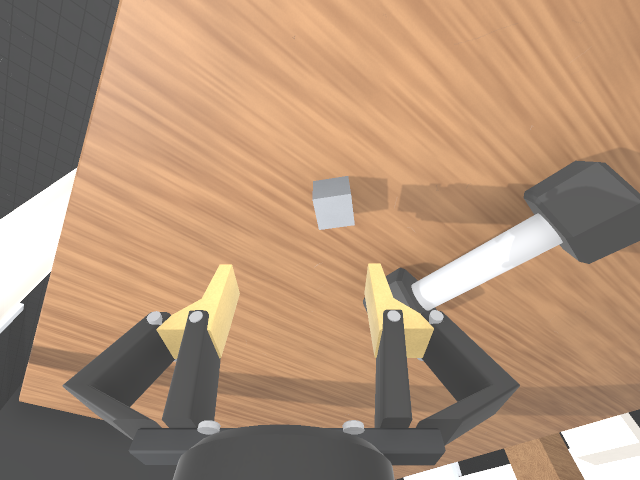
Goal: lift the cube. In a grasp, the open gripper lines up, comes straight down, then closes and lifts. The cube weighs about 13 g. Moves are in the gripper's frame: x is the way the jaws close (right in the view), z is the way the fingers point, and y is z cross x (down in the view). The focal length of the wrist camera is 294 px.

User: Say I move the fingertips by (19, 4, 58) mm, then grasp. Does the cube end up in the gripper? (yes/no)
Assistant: no
